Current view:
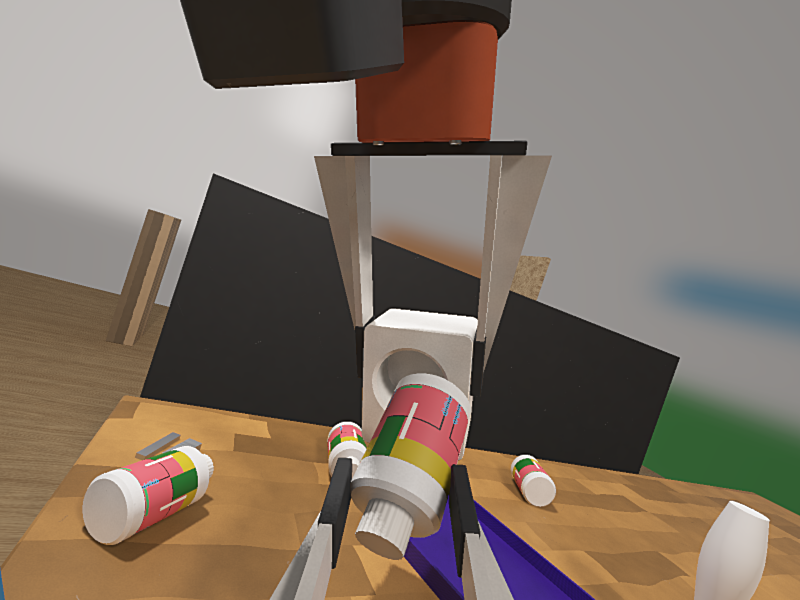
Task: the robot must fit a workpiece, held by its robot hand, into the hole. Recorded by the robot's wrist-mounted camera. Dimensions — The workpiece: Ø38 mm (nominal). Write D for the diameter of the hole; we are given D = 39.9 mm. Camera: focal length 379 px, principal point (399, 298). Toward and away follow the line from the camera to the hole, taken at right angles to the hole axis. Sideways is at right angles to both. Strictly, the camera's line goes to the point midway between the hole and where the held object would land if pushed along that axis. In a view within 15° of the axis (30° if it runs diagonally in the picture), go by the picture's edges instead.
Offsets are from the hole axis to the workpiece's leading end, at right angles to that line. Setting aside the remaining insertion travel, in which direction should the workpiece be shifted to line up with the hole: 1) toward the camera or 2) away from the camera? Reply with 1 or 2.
2
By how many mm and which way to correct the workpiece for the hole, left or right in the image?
13.9 mm left
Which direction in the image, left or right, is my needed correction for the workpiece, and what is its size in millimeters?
Left, 13.9 mm
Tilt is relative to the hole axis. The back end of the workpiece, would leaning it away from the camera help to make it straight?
No
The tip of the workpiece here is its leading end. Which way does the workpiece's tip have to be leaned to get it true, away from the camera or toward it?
Away
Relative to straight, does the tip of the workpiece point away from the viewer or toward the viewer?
toward
